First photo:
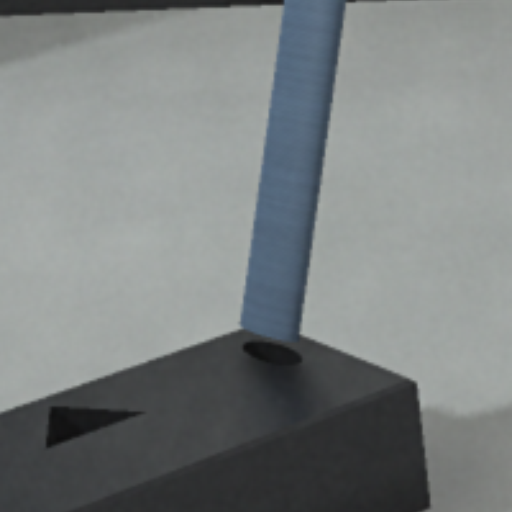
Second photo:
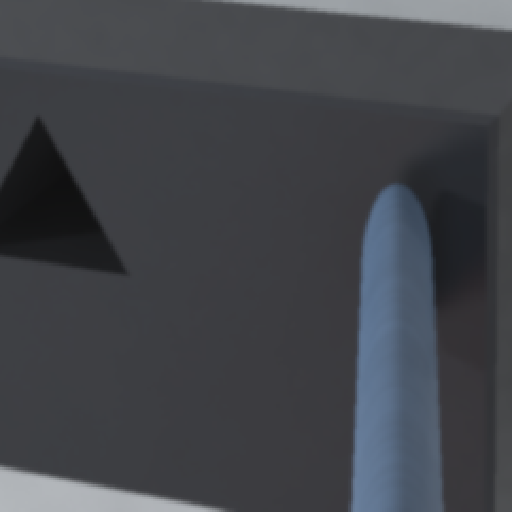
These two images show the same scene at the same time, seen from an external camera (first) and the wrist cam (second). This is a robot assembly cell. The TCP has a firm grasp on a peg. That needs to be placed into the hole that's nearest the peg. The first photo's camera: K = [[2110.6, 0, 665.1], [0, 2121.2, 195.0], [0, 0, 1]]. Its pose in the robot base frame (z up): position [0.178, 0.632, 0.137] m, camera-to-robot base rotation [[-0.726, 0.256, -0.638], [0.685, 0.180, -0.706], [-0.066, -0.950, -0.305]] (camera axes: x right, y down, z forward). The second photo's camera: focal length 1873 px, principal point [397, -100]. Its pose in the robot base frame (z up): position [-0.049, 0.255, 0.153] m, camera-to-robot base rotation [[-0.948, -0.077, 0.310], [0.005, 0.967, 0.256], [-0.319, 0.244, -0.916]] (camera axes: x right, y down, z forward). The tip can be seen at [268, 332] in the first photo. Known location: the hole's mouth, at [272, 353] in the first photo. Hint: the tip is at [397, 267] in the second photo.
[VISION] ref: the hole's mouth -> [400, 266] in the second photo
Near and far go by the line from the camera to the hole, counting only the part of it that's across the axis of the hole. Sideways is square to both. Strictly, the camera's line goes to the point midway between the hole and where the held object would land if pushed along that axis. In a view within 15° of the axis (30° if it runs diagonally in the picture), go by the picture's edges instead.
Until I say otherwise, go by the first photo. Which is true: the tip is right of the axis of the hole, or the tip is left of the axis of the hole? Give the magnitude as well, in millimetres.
left, 0.1 mm

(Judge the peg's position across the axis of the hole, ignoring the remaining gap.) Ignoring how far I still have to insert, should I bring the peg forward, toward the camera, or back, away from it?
I should bring it forward.

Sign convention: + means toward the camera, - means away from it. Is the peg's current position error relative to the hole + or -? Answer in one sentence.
The error is -.

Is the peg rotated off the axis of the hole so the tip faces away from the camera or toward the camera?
toward

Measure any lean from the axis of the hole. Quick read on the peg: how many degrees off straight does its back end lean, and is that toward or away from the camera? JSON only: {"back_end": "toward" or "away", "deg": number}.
{"back_end": "away", "deg": 11.2}

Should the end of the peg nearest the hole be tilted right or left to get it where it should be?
right
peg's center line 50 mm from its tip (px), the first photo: [308, 45]
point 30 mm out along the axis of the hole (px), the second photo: [277, 431]
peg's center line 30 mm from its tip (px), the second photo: [397, 437]
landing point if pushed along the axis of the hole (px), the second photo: [408, 252]
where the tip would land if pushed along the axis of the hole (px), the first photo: [271, 349]
